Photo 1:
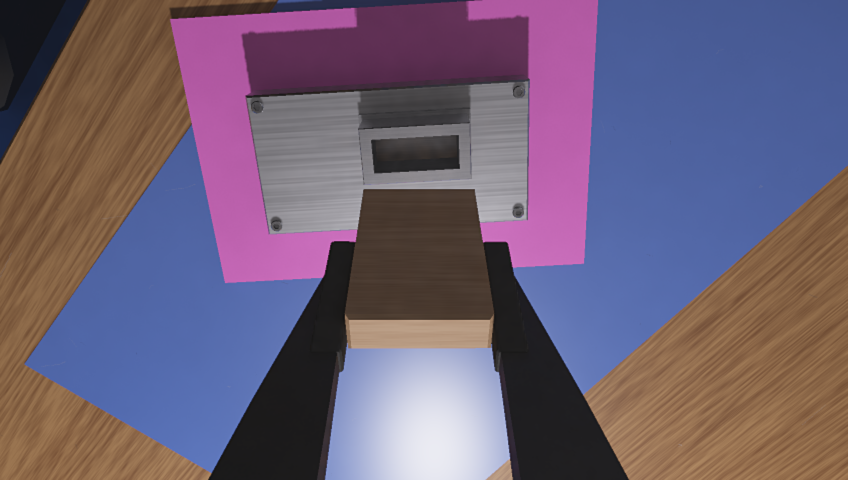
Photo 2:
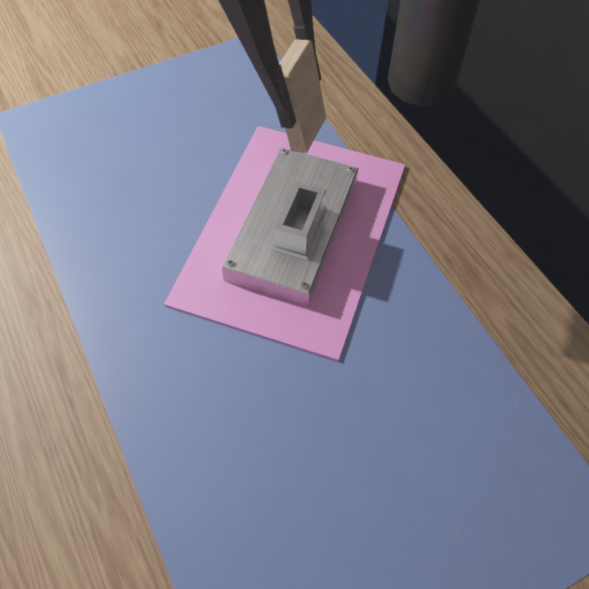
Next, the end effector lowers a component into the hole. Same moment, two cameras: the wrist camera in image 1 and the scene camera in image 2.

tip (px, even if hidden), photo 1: [419, 202]
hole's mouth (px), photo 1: [415, 154]
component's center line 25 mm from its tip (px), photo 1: [419, 248]
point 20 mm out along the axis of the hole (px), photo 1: [415, 166]
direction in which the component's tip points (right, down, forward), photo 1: [-0.01, -0.58, 0.82]
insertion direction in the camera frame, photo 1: [-0.01, -0.38, 0.92]
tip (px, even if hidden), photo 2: [309, 135]
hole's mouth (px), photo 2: [300, 208]
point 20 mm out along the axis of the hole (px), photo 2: [301, 191]
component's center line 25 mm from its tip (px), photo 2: [302, 104]
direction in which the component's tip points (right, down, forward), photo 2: [0.20, 0.58, 0.79]
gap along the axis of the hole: 80.8 mm
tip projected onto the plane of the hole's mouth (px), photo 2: [305, 211]
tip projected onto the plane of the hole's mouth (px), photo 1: [419, 144]
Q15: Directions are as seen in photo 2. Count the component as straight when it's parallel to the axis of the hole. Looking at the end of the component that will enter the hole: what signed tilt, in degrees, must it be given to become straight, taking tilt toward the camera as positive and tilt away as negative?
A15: -4°
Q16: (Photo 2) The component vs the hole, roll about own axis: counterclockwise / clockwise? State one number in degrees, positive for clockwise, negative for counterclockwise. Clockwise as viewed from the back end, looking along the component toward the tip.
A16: +4
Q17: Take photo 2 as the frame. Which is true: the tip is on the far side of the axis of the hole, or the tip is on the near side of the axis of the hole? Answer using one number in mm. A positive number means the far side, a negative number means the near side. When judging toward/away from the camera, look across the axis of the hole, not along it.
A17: -3.0
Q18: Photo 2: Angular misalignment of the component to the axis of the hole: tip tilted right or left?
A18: right
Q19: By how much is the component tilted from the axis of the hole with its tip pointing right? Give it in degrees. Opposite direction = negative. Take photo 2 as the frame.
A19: +12
